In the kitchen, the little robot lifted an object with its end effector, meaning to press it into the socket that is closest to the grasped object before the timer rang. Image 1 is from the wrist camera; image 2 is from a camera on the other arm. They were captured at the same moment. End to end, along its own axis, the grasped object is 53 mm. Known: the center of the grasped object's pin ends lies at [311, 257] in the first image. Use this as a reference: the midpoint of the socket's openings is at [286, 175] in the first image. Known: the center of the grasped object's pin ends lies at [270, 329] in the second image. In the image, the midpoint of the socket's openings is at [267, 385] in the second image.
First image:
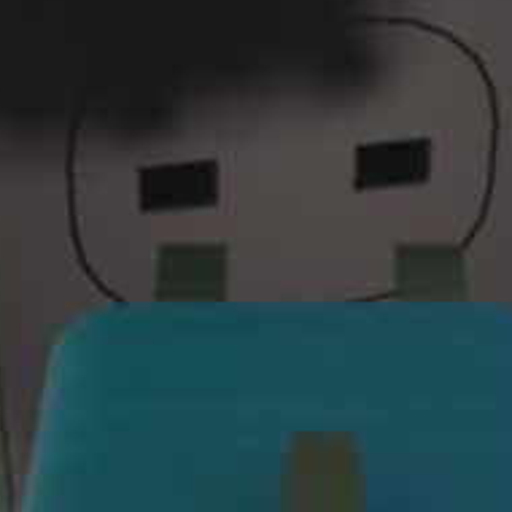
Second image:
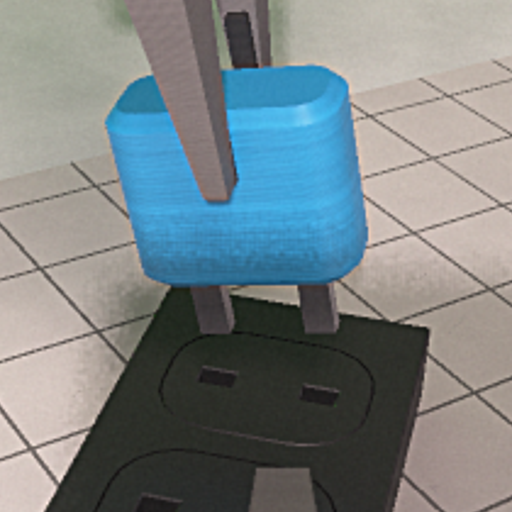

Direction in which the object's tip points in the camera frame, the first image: [0.00, -0.56, 0.83]
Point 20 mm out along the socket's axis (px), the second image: [272, 306]
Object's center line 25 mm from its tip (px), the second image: [249, 223]
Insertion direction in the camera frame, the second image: [-0.05, 0.81, 0.59]
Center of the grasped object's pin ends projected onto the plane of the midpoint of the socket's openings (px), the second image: [267, 384]
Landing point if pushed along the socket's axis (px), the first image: [284, 173]
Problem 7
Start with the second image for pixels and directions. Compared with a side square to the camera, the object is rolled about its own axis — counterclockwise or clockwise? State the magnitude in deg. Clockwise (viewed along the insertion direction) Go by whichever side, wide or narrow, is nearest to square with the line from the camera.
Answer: 18.8° clockwise
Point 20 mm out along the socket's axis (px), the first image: [326, 297]
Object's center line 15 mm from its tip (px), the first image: [310, 367]
